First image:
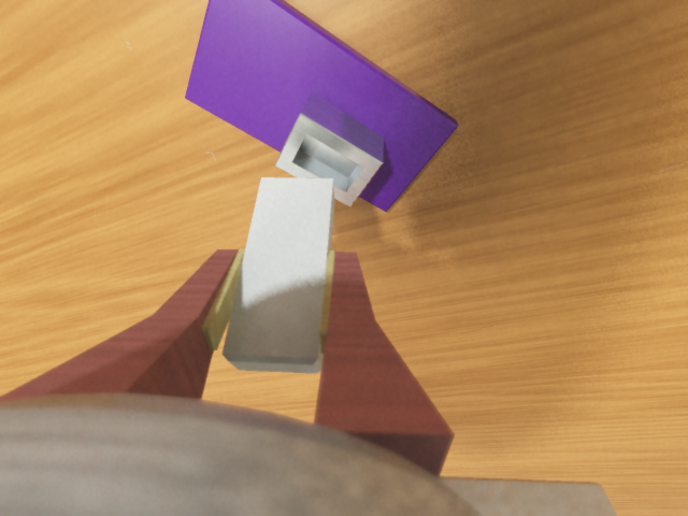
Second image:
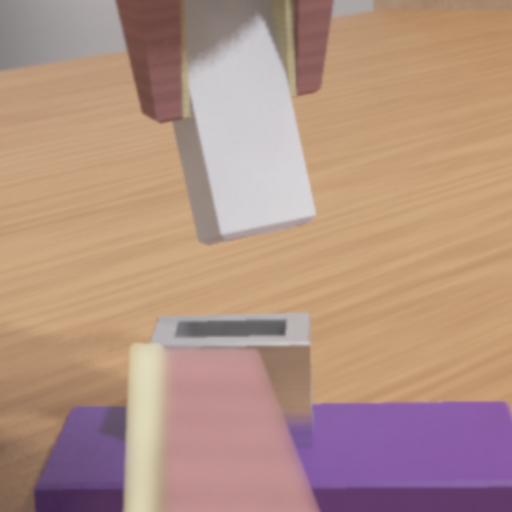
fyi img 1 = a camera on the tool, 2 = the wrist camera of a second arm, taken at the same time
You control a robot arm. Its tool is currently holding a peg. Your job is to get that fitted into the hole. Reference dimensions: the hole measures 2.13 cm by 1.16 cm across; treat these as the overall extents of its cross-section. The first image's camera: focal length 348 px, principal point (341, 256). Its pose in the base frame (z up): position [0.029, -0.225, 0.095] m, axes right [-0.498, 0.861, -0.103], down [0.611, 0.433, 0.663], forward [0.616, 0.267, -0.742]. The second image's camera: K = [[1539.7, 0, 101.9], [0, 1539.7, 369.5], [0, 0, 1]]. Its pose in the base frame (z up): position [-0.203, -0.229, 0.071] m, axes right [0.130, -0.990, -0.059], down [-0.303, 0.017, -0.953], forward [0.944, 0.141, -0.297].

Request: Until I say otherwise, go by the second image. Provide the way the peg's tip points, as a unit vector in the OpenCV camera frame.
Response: [0.22, 0.98, 0.03]
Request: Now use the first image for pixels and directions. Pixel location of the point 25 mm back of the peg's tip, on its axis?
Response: (289, 261)
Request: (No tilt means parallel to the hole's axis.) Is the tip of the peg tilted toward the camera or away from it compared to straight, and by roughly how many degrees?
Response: Toward the camera, 15.8°
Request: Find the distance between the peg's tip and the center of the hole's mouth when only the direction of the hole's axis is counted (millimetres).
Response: 18.1
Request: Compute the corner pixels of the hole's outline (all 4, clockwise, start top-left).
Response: (306, 133), (363, 167), (345, 192), (291, 162)
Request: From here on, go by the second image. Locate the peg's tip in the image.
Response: (258, 234)
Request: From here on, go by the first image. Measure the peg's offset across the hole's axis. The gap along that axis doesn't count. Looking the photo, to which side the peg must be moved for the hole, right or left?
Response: Right
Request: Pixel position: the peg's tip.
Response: (299, 187)
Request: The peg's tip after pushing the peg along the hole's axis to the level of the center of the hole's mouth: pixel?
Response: (310, 159)
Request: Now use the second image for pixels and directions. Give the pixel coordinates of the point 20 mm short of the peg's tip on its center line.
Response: (235, 131)
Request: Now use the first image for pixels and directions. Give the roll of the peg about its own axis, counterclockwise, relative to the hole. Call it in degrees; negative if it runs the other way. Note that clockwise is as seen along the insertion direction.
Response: 30.3
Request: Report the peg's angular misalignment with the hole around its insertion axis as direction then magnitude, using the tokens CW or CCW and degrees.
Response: CCW 30.3
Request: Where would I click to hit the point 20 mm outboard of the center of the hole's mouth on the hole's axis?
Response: (318, 196)
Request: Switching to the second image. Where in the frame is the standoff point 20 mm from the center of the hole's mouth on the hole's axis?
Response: (227, 227)
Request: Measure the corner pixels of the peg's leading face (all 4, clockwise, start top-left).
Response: (207, 245), (225, 240), (309, 222), (289, 228)
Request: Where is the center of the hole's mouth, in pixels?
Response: (230, 328)
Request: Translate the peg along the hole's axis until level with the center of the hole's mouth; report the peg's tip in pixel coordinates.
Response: (260, 325)
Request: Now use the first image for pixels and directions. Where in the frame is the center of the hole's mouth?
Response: (327, 164)
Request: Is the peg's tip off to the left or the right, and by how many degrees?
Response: The left, 8.3°
